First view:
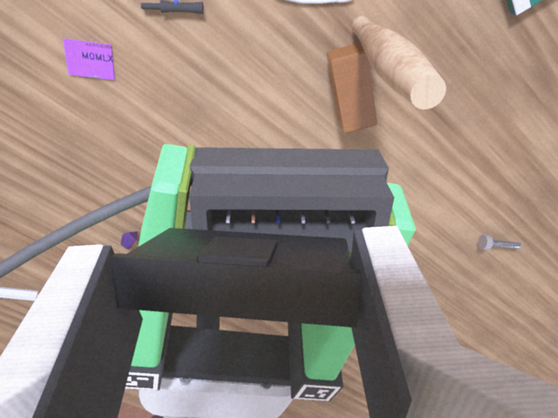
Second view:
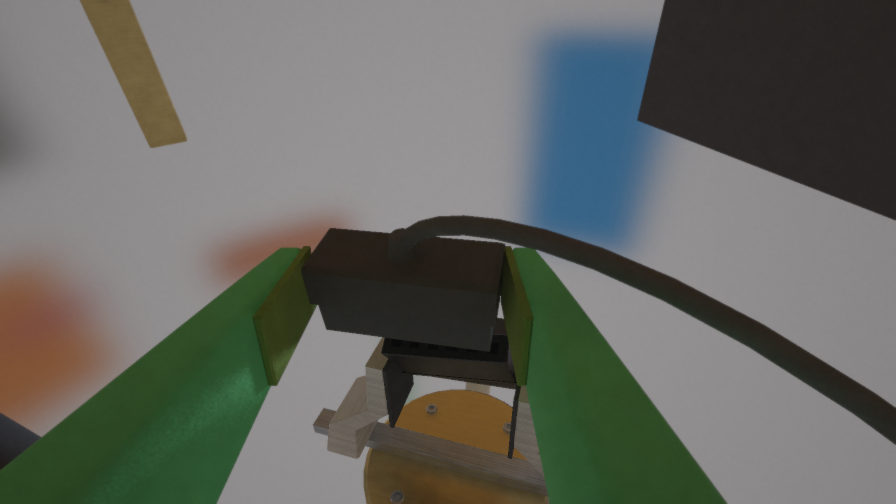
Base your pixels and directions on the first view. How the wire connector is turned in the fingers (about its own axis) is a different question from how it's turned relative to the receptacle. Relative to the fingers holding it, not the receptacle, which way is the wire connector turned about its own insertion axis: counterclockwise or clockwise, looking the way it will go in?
Clockwise
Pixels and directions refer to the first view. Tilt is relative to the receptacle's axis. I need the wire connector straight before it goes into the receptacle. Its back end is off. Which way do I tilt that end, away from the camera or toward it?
Away from the camera.
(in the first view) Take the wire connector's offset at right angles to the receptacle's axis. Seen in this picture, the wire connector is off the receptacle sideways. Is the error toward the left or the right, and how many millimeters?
Toward the left, 8.5 mm
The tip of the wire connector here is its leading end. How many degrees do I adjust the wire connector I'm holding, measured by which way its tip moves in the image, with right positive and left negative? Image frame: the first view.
-7°
